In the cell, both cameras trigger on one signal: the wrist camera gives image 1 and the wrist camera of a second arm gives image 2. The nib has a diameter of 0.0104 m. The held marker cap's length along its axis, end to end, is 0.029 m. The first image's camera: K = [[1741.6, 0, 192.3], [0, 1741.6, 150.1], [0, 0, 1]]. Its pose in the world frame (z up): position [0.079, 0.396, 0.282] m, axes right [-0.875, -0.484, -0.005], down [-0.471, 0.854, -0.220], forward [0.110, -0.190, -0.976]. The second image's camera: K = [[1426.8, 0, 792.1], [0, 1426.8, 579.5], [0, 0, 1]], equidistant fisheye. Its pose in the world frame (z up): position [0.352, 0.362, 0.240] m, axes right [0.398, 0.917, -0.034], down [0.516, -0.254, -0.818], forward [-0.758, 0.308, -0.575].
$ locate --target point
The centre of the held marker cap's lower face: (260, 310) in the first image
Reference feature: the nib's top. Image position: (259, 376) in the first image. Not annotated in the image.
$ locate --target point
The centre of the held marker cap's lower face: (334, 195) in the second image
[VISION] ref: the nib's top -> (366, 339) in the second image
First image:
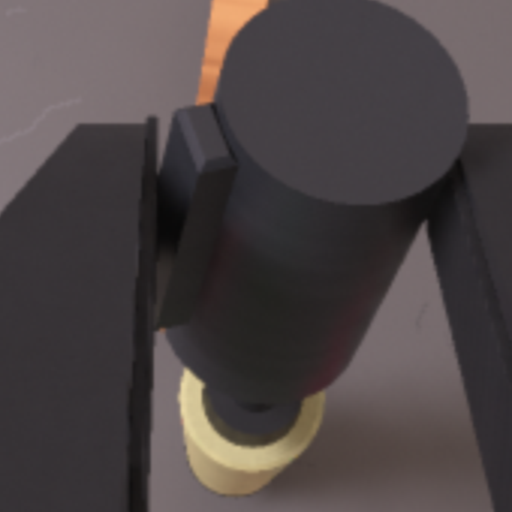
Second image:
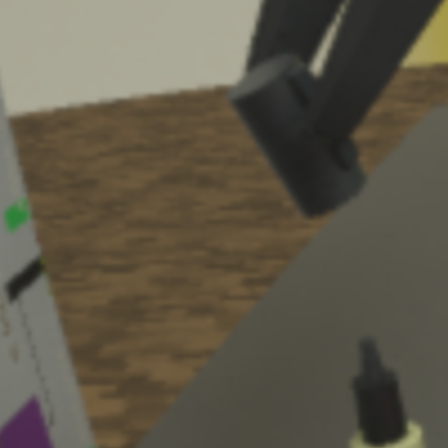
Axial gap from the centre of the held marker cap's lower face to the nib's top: 32.1 mm
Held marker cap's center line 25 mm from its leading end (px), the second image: (270, 91)
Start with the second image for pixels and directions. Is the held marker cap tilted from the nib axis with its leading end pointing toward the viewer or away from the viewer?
Away
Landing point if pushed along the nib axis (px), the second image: (362, 343)
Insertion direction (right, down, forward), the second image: [0.03, 0.82, 0.57]
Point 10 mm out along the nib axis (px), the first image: (263, 365)
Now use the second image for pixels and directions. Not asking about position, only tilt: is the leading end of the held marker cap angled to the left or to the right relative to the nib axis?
Right
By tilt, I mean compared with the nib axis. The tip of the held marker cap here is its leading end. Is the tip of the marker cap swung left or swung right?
It's swung right.
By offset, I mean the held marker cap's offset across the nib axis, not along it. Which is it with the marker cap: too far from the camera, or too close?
Too close to the camera, 1.8 mm.
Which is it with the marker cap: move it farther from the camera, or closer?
Move it farther from the camera, 1.8 mm.
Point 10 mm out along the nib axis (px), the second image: (357, 294)
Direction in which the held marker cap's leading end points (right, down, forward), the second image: [0.34, 0.66, 0.67]
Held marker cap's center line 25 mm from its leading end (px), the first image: (332, 128)
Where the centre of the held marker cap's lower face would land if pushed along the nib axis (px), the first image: (249, 356)
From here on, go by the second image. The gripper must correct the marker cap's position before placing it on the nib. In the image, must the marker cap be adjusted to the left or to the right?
To the right
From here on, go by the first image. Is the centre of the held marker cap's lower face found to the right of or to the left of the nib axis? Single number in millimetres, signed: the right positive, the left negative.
-0.9
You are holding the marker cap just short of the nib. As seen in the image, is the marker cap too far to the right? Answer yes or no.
No
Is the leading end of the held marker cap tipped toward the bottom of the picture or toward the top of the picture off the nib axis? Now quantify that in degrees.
Down, 19°
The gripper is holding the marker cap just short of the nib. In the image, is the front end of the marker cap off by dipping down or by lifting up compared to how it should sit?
down
